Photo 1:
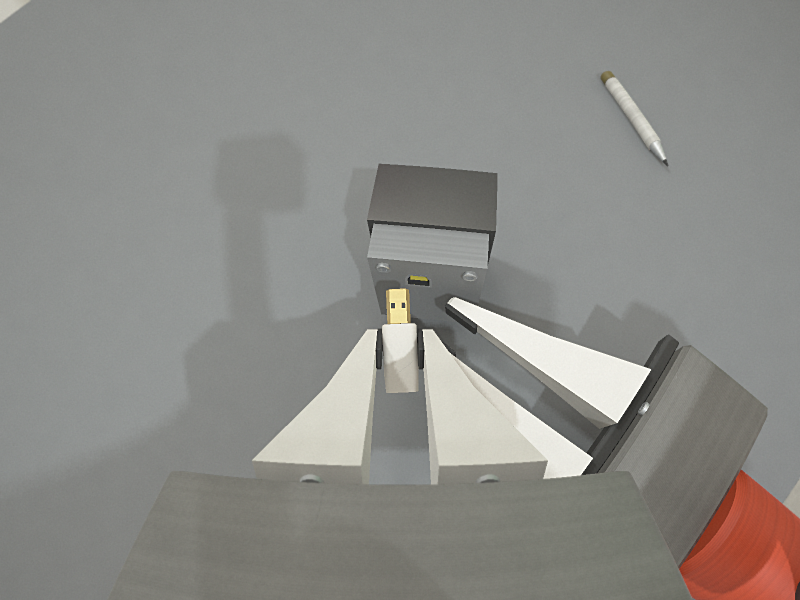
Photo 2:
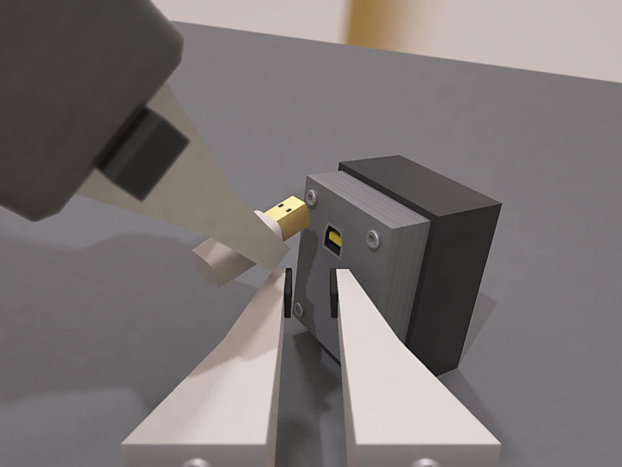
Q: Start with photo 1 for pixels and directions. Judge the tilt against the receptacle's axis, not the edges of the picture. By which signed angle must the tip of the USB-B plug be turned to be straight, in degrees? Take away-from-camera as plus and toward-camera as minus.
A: +16°
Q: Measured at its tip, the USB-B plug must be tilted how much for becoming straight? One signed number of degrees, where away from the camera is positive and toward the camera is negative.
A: +16°
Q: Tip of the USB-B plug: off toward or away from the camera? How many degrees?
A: Toward, 16°
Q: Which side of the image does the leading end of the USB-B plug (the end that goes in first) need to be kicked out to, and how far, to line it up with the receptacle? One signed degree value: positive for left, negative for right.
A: -11°
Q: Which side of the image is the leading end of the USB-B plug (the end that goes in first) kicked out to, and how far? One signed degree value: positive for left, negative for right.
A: 11°
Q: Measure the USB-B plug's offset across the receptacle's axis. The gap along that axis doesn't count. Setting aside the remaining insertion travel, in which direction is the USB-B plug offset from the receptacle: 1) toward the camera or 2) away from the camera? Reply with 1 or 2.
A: 1
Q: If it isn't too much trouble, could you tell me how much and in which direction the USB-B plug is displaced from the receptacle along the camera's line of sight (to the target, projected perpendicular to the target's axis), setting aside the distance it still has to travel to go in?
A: 8.4 mm toward the camera
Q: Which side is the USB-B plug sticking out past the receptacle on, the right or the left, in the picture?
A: left
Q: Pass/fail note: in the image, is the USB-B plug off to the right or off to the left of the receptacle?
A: Off to the left
